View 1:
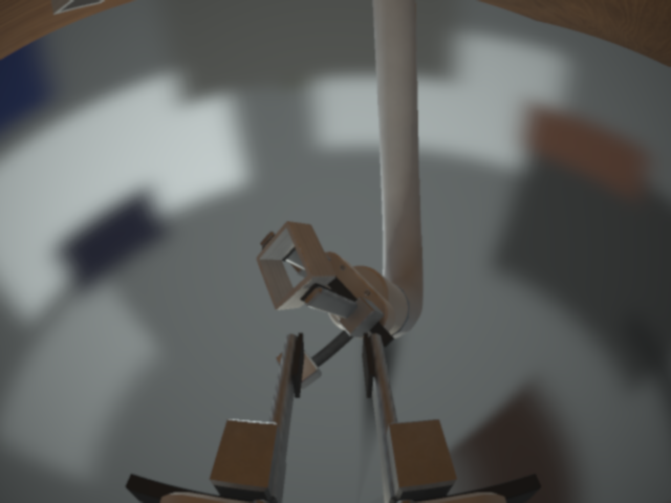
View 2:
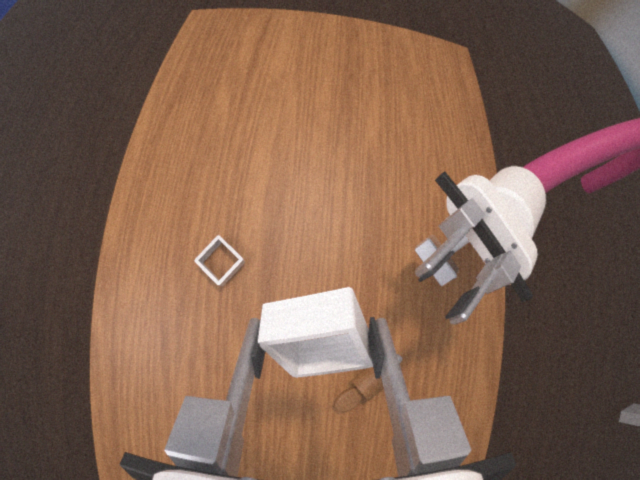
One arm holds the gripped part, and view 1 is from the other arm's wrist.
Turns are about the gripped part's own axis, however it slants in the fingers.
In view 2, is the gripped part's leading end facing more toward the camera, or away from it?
away

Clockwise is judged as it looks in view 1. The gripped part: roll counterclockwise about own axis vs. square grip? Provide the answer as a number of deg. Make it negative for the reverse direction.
-18

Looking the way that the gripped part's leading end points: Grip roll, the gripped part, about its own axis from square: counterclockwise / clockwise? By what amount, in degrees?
18° counterclockwise

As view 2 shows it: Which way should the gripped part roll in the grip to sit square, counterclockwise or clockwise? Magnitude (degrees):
18° clockwise
